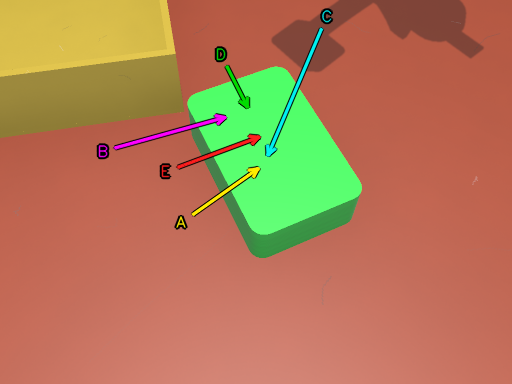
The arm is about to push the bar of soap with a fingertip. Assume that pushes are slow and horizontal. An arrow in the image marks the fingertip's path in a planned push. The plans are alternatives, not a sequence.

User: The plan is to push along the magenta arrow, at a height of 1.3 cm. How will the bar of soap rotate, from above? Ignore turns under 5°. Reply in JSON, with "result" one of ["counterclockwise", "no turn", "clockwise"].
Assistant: {"result": "clockwise"}

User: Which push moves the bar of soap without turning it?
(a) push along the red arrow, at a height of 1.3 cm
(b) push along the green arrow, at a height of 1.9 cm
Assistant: (b)

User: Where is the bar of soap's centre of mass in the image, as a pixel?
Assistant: [269, 157]
